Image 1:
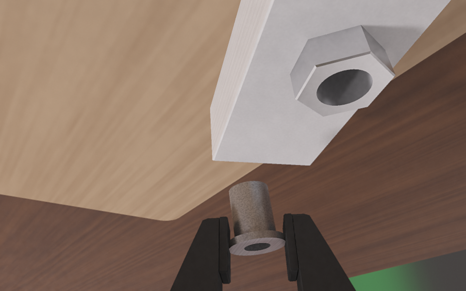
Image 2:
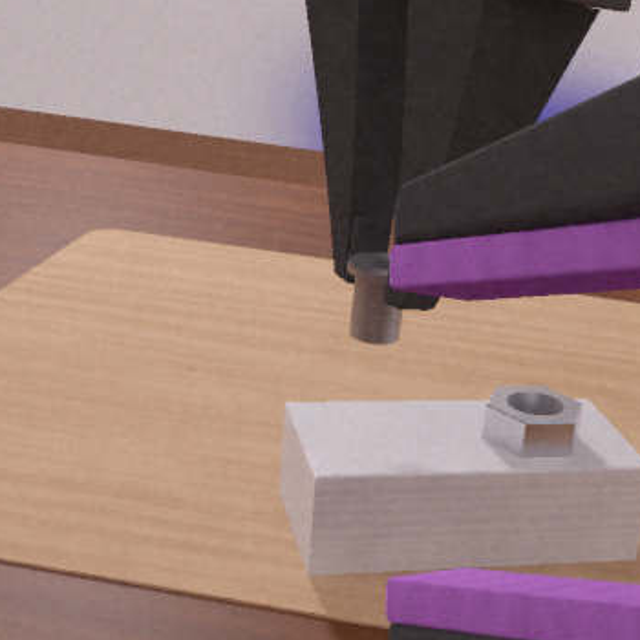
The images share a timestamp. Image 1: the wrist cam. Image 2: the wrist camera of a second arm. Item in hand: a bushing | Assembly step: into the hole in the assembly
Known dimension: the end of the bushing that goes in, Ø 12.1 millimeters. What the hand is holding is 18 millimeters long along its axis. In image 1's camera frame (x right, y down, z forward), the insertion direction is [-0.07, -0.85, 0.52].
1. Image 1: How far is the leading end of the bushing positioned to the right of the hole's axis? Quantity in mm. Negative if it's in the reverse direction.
-30.7
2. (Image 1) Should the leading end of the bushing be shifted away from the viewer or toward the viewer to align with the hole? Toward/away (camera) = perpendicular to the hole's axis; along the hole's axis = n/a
Toward
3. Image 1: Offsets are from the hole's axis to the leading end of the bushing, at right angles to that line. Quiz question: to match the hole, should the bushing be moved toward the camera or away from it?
Toward it
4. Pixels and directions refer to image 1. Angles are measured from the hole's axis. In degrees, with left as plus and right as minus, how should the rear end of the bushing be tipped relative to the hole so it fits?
+3°
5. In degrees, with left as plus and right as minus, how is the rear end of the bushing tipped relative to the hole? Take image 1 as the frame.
-3°
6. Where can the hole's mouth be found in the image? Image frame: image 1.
[344, 88]
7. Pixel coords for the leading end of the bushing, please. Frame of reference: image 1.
[248, 189]
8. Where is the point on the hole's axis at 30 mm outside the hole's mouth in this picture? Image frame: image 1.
[378, 200]
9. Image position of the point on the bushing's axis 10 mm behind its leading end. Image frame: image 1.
[253, 220]
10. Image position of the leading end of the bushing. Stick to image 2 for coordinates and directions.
[374, 334]
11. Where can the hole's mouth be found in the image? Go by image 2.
[535, 403]
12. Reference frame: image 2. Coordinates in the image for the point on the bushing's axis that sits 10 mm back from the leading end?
[379, 295]
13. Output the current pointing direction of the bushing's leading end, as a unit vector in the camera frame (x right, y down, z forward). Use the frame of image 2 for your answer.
[-0.12, 0.89, 0.44]
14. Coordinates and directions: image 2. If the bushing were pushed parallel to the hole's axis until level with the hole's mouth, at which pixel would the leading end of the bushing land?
[369, 378]
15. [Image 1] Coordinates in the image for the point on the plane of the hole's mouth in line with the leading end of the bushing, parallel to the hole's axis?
[245, 157]
